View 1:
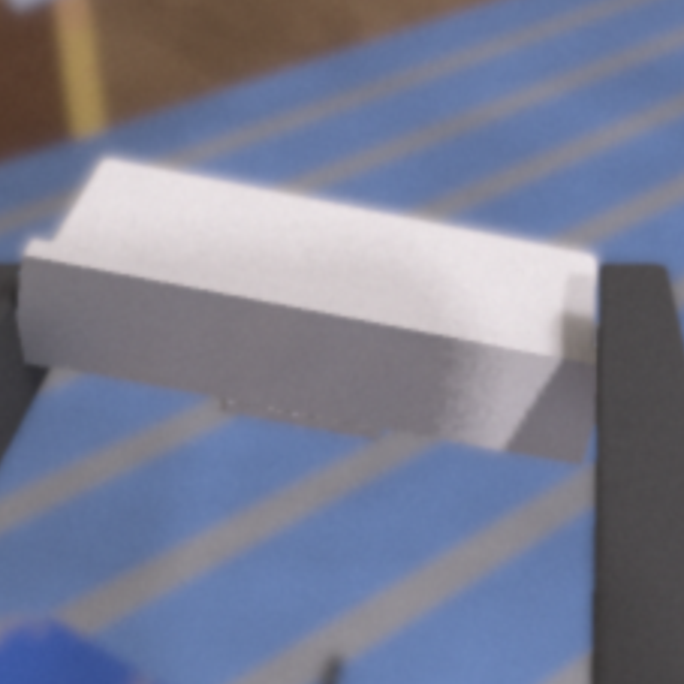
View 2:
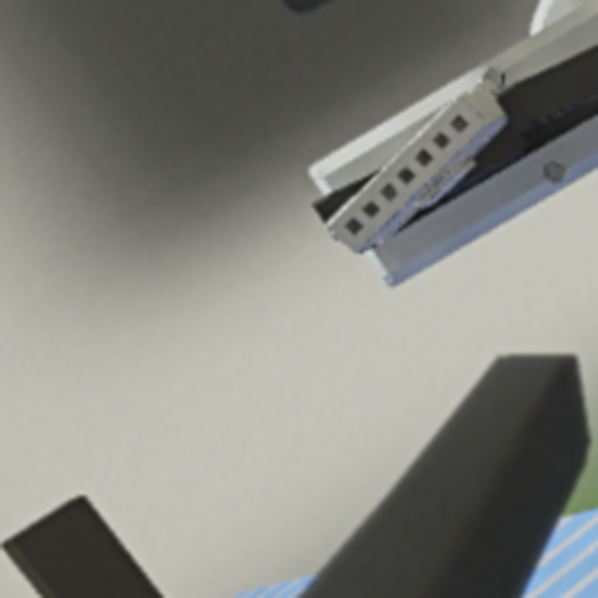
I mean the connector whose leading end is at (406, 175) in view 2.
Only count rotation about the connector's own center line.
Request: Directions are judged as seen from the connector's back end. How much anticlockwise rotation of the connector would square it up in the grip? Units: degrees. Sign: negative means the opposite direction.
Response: +12.8
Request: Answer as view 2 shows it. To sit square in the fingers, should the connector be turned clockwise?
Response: Yes
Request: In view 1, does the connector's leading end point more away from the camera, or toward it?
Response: Away
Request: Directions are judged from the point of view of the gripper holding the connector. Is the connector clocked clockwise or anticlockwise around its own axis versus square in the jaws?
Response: Clockwise
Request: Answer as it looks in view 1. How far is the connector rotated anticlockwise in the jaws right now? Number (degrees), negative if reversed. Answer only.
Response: -12.8
